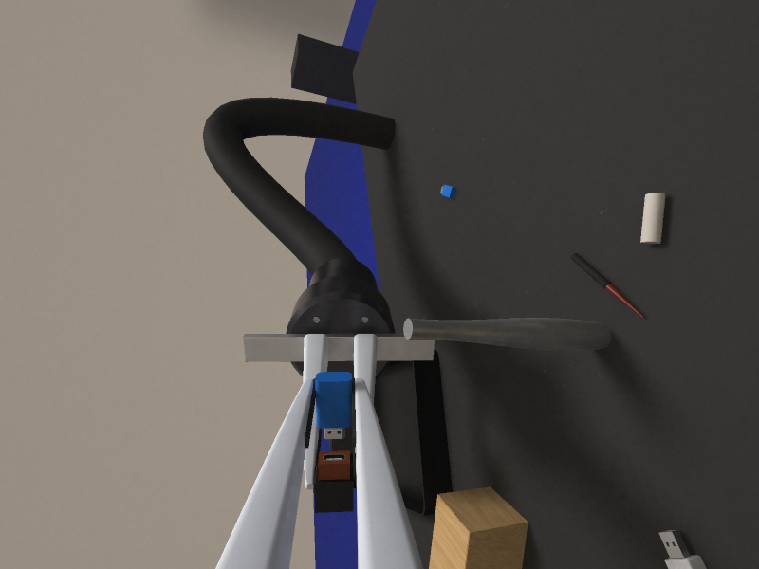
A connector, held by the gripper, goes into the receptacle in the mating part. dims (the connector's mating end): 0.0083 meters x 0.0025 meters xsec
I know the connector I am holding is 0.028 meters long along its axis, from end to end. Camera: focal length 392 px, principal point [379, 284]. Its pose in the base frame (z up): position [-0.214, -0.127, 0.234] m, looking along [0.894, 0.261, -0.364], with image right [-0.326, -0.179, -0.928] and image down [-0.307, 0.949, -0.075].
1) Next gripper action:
It's lined up and straight, so slide it straight in.
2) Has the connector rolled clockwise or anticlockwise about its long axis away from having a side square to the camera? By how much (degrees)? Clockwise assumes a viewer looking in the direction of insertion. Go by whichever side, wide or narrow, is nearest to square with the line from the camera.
2 degrees clockwise
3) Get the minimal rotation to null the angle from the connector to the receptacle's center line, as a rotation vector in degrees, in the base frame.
[0, 0, 0]
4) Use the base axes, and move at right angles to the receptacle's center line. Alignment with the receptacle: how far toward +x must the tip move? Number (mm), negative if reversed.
0.0
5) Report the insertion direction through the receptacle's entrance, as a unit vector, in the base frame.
[0.00, 0.99, -0.16]
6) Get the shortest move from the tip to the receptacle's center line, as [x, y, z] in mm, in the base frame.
[0.0, 0.0, 0.0]
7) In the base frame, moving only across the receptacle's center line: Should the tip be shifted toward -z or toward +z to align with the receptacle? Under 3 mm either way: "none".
none
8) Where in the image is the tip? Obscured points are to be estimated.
[334, 437]
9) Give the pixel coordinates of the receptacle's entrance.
[334, 457]
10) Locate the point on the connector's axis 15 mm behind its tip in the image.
[334, 405]
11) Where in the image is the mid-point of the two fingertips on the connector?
[334, 382]
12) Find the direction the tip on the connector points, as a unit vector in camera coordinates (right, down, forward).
[-0.03, 0.95, 0.31]
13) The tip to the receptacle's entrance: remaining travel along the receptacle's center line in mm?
9.8 mm
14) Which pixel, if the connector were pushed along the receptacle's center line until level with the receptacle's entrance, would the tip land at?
[334, 457]
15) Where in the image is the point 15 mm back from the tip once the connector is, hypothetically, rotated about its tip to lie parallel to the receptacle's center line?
[334, 405]
